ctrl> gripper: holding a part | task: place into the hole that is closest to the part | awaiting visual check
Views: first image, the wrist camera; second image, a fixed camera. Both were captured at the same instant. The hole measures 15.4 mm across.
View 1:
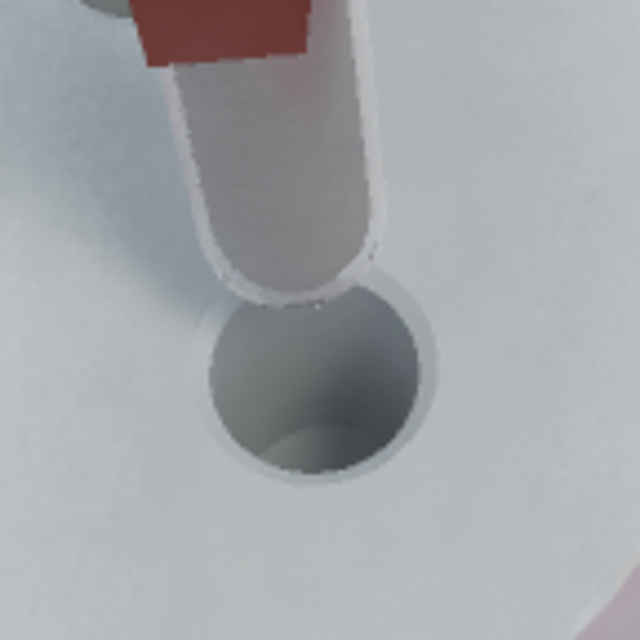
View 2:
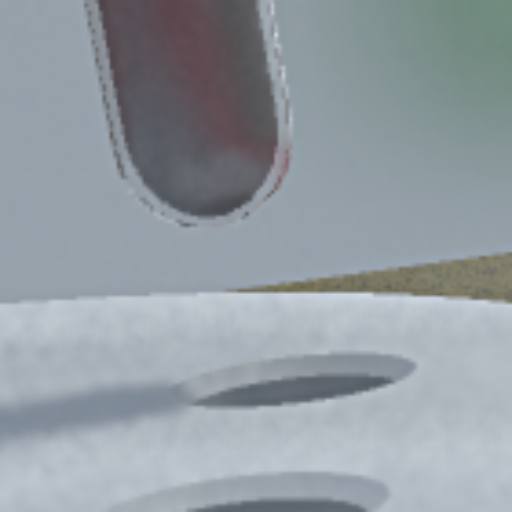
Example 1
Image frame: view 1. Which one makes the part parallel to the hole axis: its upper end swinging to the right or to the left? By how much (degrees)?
right, 1.4°
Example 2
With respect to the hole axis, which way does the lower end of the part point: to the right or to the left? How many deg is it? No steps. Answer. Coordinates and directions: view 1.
right, 1.4°
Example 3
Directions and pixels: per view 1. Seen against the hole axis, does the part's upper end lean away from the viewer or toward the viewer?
away
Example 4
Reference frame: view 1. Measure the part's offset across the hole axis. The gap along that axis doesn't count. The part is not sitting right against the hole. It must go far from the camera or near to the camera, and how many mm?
Near to the camera, by 4.0 mm.
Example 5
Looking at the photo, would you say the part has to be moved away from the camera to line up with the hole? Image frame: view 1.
No
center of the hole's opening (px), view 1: (313, 366)
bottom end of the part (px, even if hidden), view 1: (297, 255)
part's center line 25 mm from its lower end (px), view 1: (266, 73)
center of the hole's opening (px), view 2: (292, 379)
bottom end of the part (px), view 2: (219, 225)
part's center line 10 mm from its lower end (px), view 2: (192, 82)
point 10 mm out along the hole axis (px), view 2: (275, 239)
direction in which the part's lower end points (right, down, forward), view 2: [0.15, 0.92, 0.36]
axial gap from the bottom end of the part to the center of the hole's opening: 11.3 mm
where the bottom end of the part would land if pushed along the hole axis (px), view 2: (239, 382)
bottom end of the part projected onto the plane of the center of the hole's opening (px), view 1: (304, 316)
